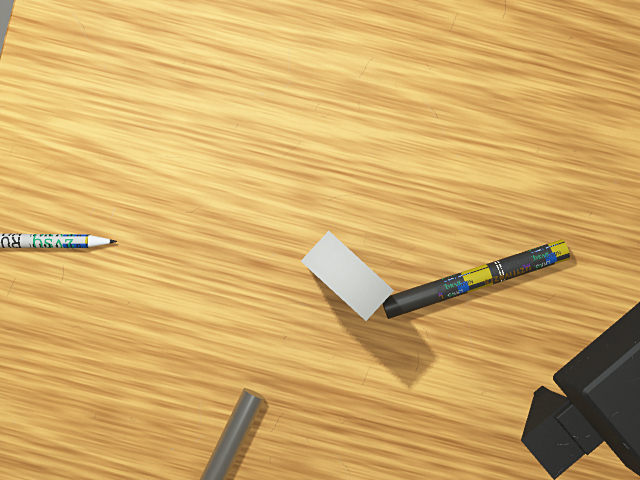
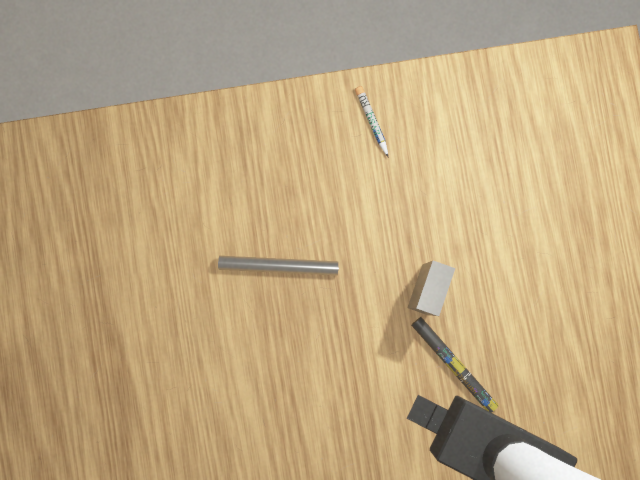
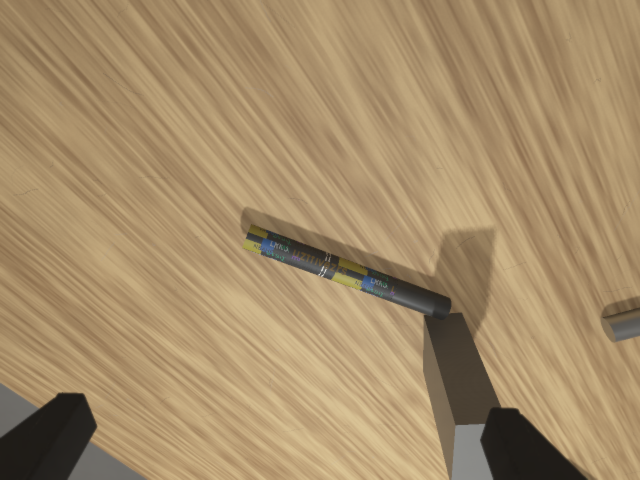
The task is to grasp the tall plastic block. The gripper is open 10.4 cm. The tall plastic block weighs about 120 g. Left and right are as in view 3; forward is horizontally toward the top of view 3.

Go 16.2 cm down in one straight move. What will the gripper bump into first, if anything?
The table
